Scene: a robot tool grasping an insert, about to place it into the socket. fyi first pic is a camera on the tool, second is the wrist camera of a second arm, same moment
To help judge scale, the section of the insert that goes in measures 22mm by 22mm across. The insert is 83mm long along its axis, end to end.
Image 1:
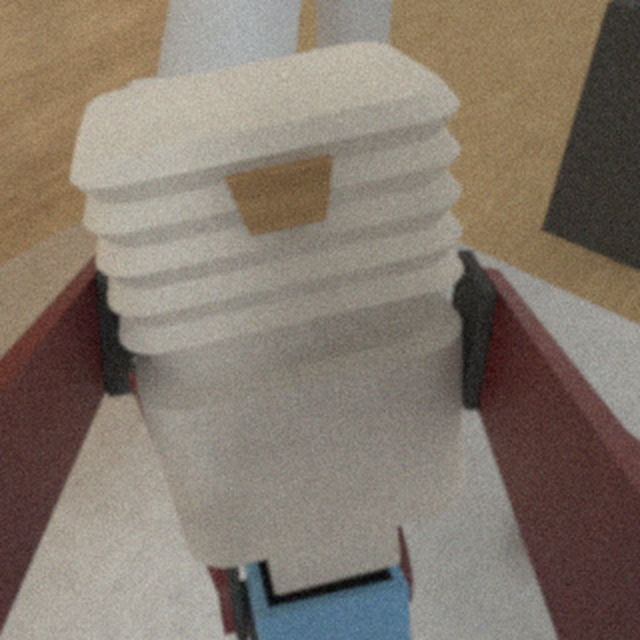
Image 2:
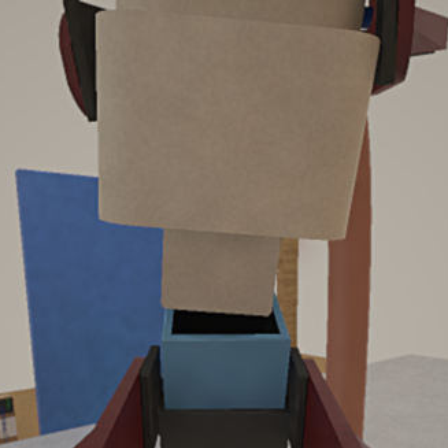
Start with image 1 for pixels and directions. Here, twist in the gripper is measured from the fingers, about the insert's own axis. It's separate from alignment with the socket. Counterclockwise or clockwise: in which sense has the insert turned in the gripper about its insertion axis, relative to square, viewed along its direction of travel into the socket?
Counterclockwise
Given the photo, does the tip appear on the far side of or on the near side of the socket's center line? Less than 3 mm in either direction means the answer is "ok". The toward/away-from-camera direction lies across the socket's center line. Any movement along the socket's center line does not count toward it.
ok
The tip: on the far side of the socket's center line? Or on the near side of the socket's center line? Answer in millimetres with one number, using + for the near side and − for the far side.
-0.5
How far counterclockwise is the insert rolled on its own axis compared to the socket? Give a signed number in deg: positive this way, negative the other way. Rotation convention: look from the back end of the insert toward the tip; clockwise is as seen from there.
-1.5
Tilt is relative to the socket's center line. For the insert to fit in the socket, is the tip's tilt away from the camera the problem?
Yes
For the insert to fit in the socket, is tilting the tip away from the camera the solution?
No
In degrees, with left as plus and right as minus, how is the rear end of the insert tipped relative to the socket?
+2.8°
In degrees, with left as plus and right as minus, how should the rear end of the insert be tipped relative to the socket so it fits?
-2.8°
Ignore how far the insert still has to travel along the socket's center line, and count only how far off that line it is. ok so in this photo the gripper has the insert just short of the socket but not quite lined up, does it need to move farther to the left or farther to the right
farther to the left
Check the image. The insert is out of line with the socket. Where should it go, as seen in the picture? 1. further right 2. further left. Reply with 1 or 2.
2
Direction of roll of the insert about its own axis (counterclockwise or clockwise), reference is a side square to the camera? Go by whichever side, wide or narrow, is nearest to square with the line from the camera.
Counterclockwise
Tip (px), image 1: (323, 531)
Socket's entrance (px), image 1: (316, 548)
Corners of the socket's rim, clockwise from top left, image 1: (247, 520), (356, 498), (394, 579), (267, 608)
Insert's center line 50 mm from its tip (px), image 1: (286, 306)
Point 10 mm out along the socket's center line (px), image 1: (311, 504)
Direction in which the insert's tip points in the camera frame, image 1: [0.15, 0.86, 0.49]
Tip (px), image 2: (215, 297)
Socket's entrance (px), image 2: (223, 311)
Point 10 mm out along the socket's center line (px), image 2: (224, 268)
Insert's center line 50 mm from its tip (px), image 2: (237, 26)
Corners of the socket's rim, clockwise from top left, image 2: (175, 291), (267, 291), (280, 334), (170, 335)
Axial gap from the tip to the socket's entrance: 3.3 mm
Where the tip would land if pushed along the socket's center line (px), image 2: (215, 311)
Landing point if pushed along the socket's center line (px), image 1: (325, 545)
